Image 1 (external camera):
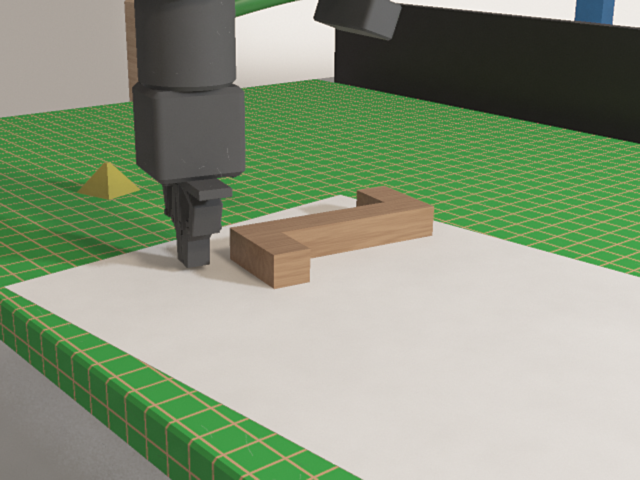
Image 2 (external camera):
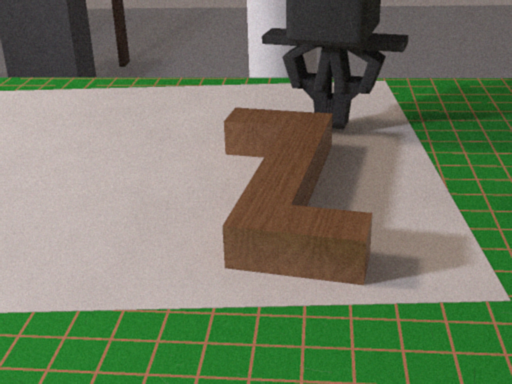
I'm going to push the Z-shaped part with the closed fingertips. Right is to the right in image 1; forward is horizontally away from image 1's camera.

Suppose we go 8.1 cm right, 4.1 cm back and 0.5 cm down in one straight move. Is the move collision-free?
No.
